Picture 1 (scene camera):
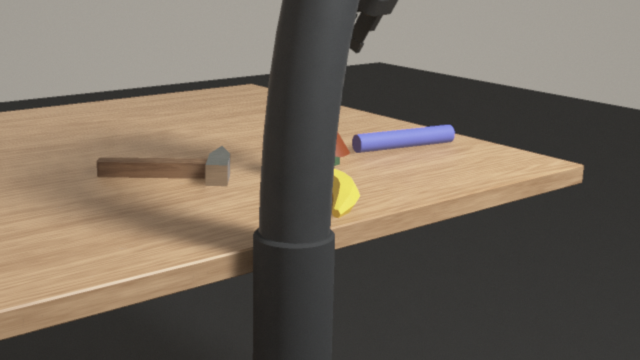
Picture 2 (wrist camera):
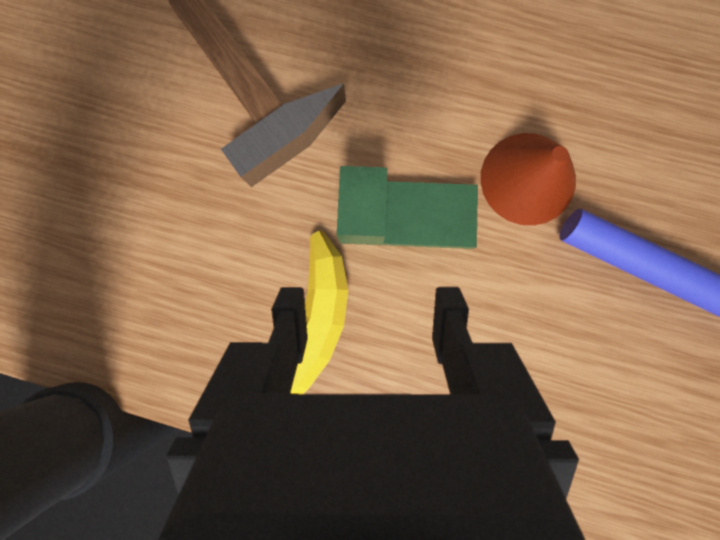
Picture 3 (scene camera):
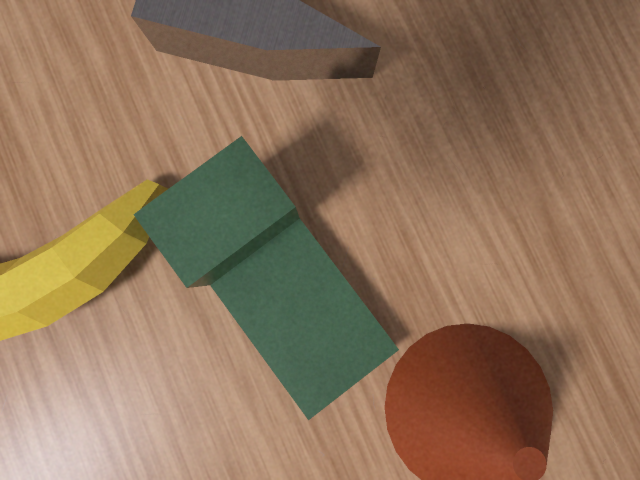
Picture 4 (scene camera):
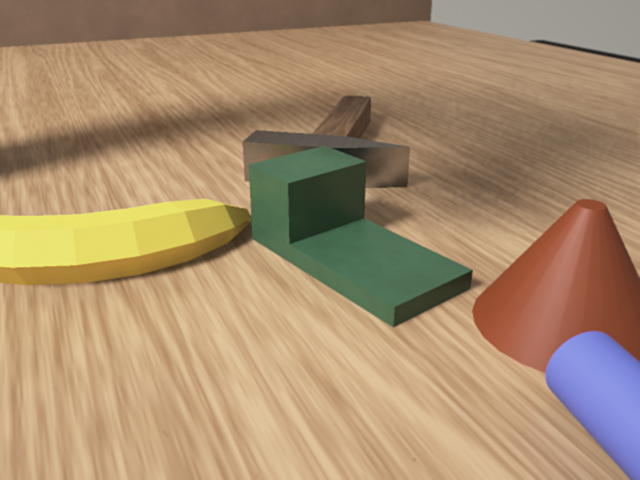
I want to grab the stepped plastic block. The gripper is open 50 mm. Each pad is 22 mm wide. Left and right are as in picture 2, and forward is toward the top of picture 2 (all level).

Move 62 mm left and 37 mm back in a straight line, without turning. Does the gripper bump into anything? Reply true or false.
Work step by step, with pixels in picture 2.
Path of the gripper's tip: [369, 314] to [210, 410]
Height above the table: 184 mm to 184 mm
Nothing is in the way.
Answer: false
